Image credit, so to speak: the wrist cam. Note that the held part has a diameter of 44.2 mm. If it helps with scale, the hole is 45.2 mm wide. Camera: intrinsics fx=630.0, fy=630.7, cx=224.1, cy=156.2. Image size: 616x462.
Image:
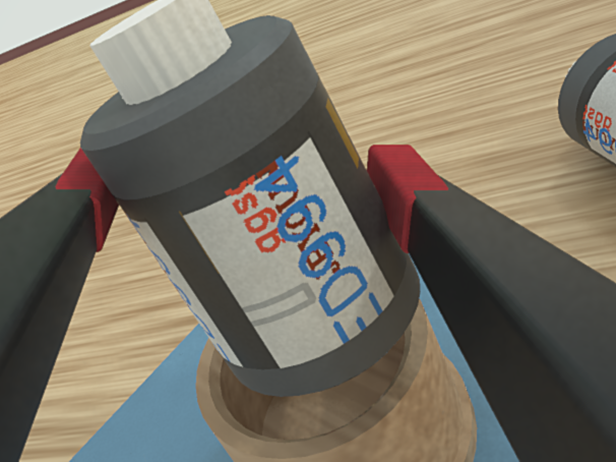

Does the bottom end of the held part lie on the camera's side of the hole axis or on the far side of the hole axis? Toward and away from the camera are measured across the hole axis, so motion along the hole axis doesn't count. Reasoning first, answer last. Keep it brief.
Leading end at (323, 318), hole at (304, 344)
Gap along the axis ≈ 10.3 mm
Pushed straight in, it lands at (339, 350)
Its miss has a component of 22.1 px towards the camera
Scale that way ≈ 3.28 px/mm
Offset = 22.1 / 3.28 = 6.7 mm
=> Camera's side
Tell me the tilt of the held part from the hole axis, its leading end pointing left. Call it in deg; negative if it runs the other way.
-2
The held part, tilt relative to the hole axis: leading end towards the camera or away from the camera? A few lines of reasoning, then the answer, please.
If it were straight, the held part would be seen about 48° from end-on
It's seen about 54° from end-on
Its tail end leans 54 - 48 = 6° away from the camera, so its leading end points towards the camera
=> Towards
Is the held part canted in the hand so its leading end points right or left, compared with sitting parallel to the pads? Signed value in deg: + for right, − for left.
29
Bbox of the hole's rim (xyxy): [216, 273, 401, 433]
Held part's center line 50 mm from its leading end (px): (208, 123)
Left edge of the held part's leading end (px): (242, 366)
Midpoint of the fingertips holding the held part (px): (246, 166)
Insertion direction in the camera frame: [0.42, 0.80, 0.43]
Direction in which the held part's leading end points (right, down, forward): [0.48, 0.81, 0.32]
